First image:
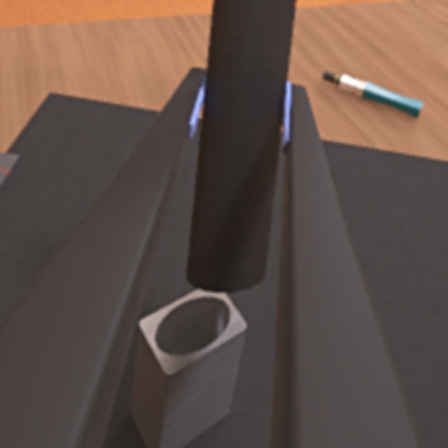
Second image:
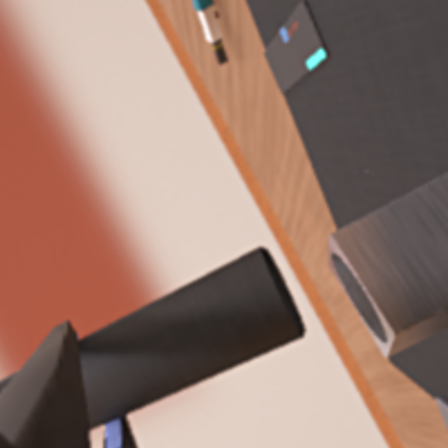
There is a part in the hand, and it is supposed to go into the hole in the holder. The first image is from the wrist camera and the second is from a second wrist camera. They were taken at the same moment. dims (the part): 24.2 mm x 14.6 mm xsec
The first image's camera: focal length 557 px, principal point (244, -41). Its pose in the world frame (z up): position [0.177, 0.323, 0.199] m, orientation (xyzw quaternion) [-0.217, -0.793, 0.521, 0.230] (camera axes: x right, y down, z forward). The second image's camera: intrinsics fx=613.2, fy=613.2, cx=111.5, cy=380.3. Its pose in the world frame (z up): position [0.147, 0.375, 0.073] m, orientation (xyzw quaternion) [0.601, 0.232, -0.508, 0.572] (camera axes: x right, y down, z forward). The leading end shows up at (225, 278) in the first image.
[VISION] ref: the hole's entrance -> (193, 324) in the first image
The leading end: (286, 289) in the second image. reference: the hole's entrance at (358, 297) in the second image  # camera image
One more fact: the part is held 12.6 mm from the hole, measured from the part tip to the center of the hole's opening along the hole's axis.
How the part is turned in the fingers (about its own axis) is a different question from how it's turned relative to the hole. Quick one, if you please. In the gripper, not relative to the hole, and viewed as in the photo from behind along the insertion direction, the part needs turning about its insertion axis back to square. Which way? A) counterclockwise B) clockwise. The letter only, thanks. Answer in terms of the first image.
B

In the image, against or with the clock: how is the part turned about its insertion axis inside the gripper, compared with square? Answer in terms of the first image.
against the clock

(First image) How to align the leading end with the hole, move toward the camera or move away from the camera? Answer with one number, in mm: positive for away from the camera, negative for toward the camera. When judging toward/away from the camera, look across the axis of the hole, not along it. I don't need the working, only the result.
-6.5

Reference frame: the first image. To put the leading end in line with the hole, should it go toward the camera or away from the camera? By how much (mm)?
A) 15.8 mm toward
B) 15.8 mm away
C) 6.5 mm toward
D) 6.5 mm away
C

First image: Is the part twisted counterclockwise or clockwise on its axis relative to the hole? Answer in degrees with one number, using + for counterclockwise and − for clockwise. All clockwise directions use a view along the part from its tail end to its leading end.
-22

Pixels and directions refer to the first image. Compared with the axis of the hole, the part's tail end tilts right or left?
Left

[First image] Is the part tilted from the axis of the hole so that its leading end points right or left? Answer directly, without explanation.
Right

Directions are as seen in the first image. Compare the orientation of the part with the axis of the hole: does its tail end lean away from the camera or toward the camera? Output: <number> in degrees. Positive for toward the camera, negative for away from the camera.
-14

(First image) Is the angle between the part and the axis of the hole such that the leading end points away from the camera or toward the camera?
Toward
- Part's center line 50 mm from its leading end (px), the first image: (242, 117)
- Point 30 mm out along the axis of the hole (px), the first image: (205, 248)
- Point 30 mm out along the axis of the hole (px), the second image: (238, 357)
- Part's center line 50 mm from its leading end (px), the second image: (111, 372)
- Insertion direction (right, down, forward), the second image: [0.88, -0.45, -0.17]
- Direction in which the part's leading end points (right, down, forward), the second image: [0.83, -0.39, -0.40]
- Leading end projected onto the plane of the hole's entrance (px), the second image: (337, 263)
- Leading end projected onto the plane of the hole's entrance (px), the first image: (220, 308)

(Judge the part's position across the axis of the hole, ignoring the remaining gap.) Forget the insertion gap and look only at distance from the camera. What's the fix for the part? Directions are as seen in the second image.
Move it toward the camera.

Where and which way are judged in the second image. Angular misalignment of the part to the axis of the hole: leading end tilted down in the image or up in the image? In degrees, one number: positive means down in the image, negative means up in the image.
2
